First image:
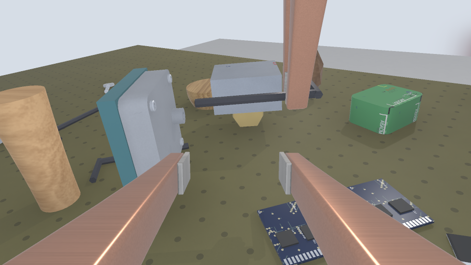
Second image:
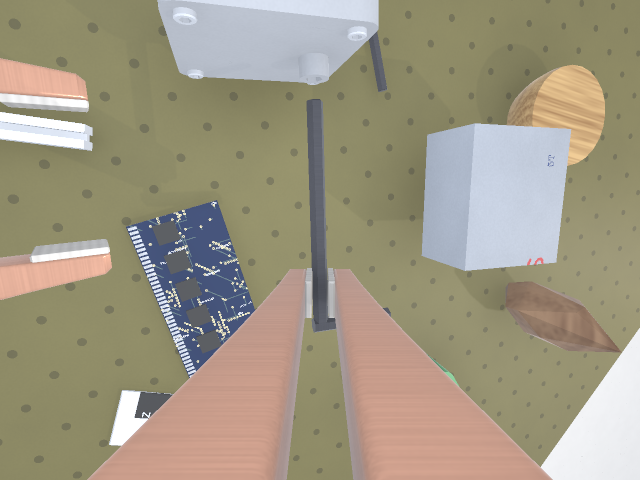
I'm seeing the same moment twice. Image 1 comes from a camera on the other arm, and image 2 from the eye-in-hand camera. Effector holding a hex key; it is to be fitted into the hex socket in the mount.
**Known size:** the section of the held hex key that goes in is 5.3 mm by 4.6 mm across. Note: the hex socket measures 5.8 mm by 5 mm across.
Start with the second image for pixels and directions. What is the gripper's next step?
Move the hex key 8.9 mm away from the camera. Then push it straight in.
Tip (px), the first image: (195, 103)
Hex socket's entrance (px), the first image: (183, 115)
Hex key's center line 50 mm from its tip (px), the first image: (278, 96)
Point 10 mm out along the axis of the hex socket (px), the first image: (199, 114)
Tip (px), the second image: (314, 100)
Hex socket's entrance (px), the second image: (314, 79)
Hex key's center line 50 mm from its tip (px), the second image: (319, 259)
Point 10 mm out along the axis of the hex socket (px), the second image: (315, 111)
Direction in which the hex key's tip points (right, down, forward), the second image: [-0.03, -0.99, -0.17]
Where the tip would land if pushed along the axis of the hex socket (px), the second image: (313, 70)
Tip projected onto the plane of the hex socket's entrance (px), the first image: (180, 104)
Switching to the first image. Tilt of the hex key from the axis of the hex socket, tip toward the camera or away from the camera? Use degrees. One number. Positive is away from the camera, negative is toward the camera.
0
